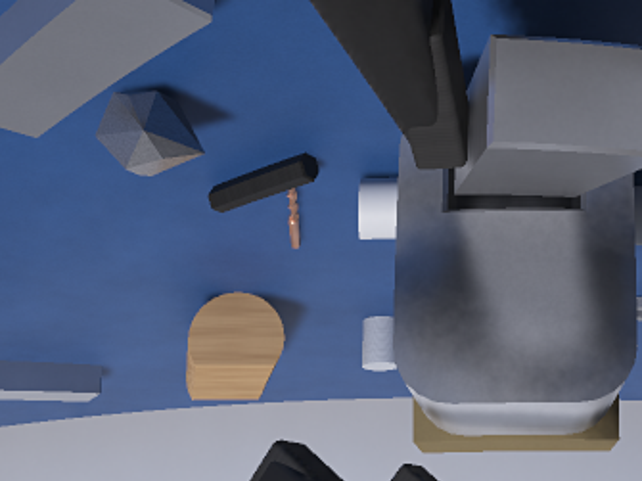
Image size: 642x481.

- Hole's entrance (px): [514, 165]
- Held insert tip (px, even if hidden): [515, 157]
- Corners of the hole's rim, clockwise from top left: [449, 128], [580, 127], [581, 206], [447, 207]
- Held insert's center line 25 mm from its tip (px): [535, 137]
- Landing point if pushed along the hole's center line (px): [515, 165]
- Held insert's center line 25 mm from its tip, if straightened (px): [515, 94]

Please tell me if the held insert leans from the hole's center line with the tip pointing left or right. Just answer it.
Left

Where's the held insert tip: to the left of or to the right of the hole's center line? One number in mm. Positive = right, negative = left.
0.2

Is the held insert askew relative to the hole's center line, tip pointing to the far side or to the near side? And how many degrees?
18.7° to the far side
